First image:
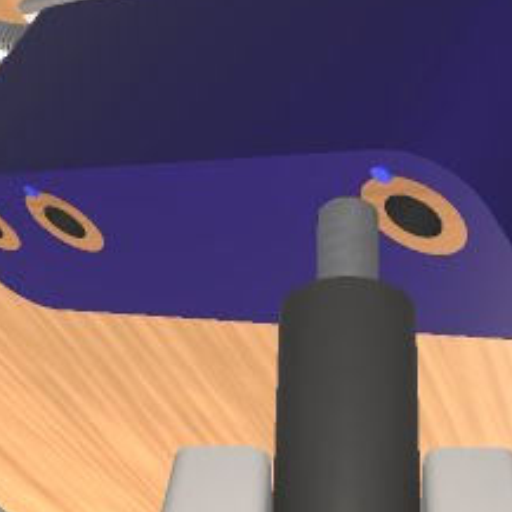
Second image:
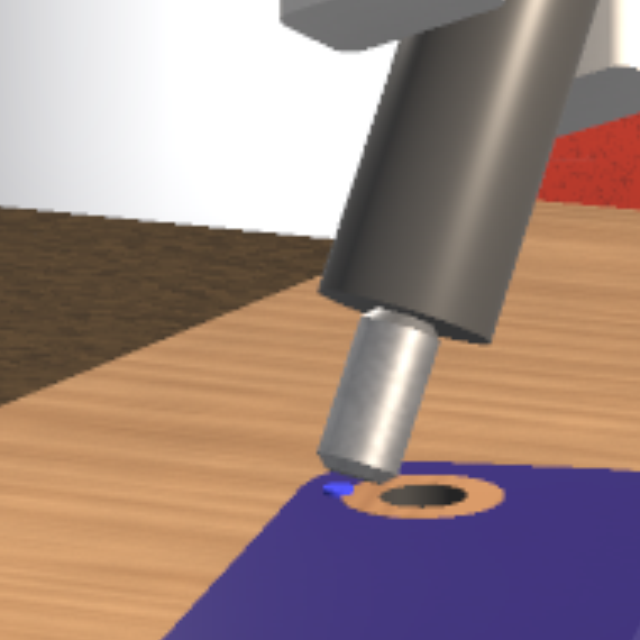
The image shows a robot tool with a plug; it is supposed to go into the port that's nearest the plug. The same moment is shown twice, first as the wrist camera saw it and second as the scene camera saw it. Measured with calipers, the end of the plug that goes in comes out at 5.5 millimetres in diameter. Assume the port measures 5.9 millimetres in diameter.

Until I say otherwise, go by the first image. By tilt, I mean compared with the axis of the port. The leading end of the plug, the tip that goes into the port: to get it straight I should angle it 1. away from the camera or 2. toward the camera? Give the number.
2

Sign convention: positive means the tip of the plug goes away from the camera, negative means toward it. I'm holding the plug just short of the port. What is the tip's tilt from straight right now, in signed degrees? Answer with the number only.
8

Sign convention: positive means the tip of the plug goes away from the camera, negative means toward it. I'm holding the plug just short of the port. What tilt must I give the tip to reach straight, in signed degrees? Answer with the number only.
-8

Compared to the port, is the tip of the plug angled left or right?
Left.

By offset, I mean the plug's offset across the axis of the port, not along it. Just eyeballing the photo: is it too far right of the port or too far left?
It's too far left.
